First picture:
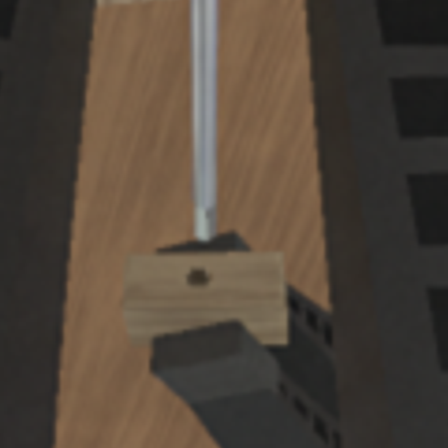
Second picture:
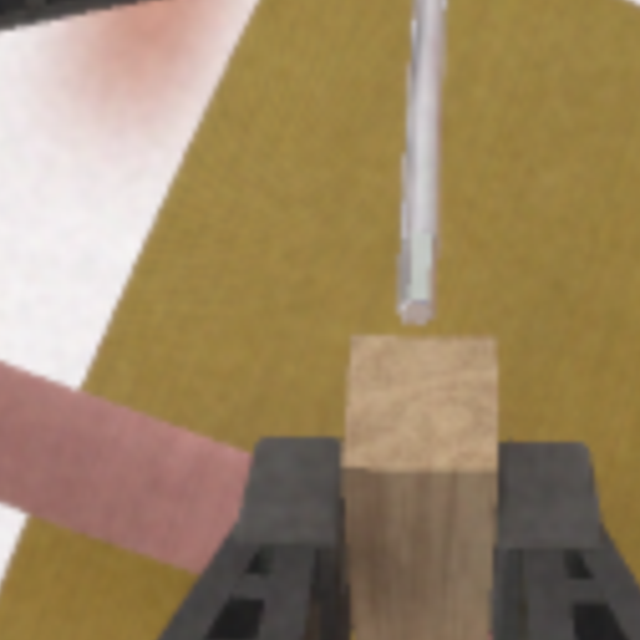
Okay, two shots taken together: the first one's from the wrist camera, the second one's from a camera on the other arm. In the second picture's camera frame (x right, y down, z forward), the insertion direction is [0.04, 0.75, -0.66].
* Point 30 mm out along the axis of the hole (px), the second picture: (428, 240)
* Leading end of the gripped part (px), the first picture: (204, 232)
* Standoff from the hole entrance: 16.2 mm
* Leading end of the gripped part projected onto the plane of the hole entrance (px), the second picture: (413, 433)
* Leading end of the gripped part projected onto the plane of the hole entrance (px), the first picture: (210, 280)
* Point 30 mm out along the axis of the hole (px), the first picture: (186, 182)
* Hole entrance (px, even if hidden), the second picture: (423, 449)
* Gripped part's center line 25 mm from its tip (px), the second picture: (423, 150)
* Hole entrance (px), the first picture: (198, 276)
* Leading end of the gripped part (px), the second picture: (416, 313)
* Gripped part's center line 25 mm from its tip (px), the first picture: (204, 144)

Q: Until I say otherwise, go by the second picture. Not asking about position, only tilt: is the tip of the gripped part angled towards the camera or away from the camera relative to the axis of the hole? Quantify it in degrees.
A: 3.3 degrees away

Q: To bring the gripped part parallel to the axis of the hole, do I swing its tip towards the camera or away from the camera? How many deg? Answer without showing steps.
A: 3.3 degrees towards

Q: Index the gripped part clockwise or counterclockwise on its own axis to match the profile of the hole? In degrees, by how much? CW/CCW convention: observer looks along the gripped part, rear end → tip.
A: Hard to tell from this view: probably between 11.0 degrees clockwise and 30.0 degrees counterclockwise. A closer look or another angle would help.

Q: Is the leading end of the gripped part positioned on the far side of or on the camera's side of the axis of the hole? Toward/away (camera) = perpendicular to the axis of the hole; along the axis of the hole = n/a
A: Camera's side
